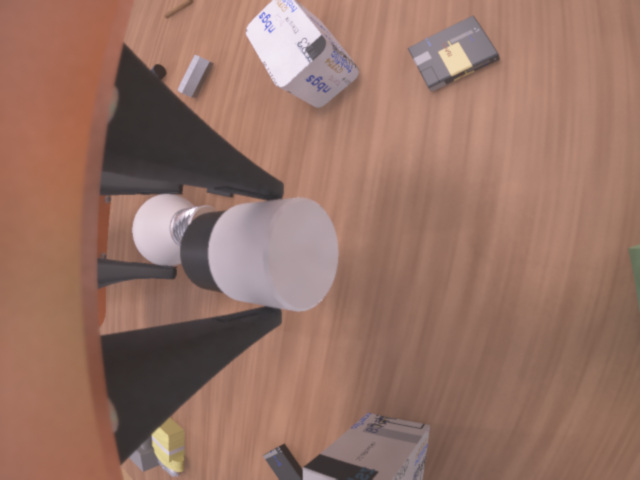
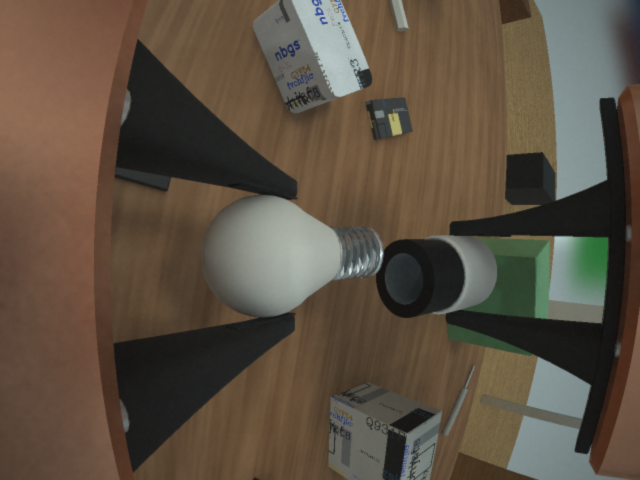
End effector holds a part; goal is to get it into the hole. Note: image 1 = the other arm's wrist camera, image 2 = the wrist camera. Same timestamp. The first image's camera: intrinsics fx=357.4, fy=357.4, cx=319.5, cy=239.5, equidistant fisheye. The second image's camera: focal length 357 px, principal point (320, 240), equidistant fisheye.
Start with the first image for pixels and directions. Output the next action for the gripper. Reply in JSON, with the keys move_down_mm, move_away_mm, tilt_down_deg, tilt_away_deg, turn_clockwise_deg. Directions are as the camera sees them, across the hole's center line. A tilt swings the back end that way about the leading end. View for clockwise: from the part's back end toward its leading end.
{"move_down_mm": 8.9, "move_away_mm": -5.7, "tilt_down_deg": -1, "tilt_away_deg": -3, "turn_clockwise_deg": 0}
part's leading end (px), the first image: (207, 226)
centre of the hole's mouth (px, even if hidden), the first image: (213, 251)
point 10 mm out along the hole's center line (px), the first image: (198, 250)
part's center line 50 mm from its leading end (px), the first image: (157, 230)
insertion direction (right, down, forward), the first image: [0.79, 0.00, -0.61]
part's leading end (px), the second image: (367, 252)
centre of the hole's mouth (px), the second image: (403, 278)
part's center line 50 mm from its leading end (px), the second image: (217, 257)
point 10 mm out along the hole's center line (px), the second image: (382, 281)
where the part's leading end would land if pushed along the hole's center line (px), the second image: (392, 251)
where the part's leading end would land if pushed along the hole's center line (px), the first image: (226, 225)
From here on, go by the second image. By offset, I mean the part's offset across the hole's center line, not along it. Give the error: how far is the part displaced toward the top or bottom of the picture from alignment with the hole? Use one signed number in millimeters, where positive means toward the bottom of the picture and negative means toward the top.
-9.7 mm
